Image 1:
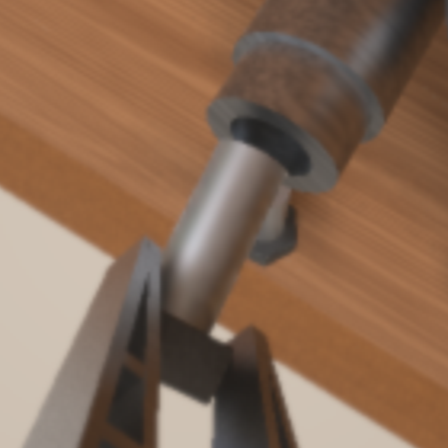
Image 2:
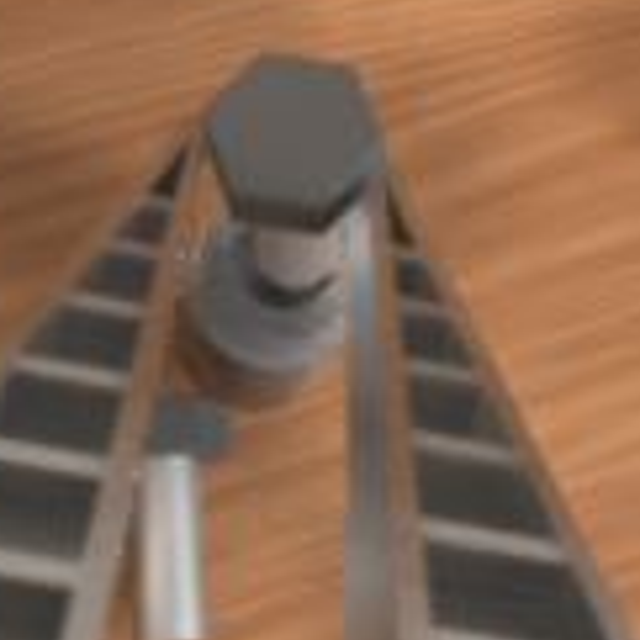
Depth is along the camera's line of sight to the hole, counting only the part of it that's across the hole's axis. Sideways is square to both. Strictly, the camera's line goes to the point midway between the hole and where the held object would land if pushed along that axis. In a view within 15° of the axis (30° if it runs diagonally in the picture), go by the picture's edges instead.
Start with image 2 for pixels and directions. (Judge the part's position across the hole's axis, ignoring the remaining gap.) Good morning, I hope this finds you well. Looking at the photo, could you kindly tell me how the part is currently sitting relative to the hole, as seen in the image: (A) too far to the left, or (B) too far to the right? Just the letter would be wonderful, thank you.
B
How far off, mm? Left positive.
-1.0 mm
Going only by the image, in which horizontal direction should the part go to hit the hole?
Leftward
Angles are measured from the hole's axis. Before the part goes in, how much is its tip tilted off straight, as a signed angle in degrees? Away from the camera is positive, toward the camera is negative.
-3°
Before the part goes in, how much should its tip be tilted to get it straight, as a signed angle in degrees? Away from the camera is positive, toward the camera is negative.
+3°
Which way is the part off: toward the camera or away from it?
Away from the camera, 1.1 mm.
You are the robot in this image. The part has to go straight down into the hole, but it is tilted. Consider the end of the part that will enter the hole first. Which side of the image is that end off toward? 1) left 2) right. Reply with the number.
2
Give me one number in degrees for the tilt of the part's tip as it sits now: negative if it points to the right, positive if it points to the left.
-10°
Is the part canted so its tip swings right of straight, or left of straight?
Right
